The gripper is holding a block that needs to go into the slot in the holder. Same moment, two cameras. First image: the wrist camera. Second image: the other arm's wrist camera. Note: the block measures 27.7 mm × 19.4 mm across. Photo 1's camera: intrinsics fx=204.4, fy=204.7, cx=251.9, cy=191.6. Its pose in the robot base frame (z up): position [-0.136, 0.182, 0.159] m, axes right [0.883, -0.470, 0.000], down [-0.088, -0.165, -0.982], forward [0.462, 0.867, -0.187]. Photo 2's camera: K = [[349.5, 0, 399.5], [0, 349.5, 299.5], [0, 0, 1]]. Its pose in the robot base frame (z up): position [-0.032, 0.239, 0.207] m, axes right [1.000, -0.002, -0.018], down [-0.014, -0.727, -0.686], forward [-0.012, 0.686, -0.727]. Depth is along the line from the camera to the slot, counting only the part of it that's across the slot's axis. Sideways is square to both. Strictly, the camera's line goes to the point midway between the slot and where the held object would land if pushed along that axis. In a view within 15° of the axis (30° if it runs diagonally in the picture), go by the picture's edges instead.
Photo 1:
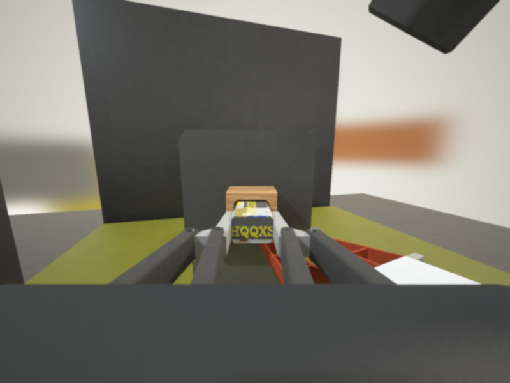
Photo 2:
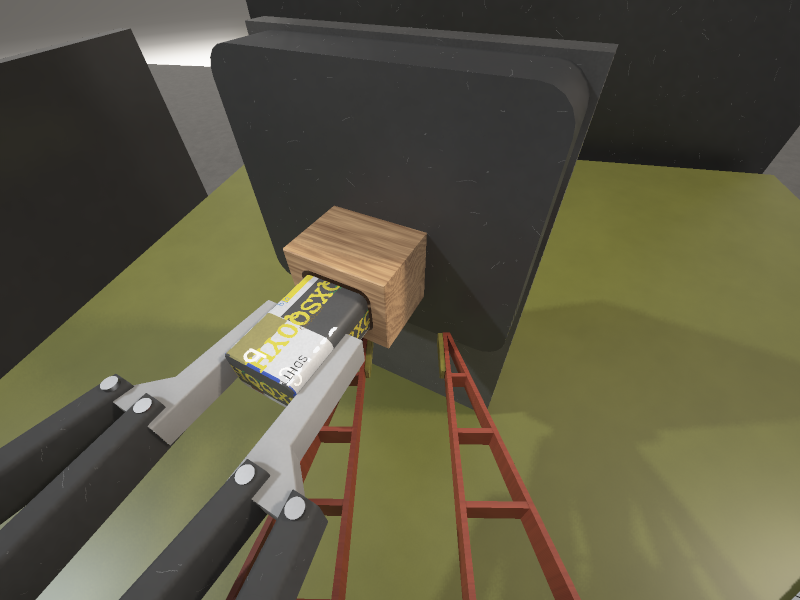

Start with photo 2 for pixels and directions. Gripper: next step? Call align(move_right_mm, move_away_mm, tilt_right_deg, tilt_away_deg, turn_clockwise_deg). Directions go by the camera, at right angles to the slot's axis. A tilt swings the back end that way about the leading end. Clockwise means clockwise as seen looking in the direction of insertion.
align(-0.5, 0.4, 0, 0, 0)
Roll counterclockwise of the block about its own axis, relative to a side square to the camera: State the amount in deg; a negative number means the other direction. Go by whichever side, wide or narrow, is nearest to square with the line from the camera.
34
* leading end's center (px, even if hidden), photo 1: [252, 212]
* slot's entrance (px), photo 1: [251, 212]
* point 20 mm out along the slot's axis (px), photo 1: [251, 220]
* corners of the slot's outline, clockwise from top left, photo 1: [233, 199], [269, 199], [269, 225], [233, 225]
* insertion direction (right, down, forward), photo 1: [0.00, -0.19, 0.98]
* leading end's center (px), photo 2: [338, 301]
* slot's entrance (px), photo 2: [337, 301]
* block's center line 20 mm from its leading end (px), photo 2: [305, 339]
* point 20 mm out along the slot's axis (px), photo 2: [304, 338]
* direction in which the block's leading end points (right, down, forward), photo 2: [0.47, -0.65, 0.60]
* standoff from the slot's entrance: 0 mm
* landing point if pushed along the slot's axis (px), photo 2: [338, 301]
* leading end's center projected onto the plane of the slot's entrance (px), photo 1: [252, 212]
